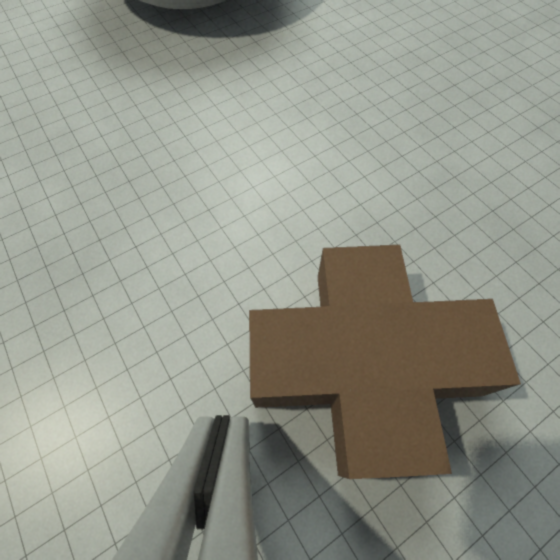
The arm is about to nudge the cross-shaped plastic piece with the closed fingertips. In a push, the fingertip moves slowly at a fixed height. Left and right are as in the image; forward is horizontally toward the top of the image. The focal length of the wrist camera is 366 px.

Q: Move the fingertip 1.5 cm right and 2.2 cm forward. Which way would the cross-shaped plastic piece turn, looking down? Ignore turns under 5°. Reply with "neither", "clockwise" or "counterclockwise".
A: clockwise
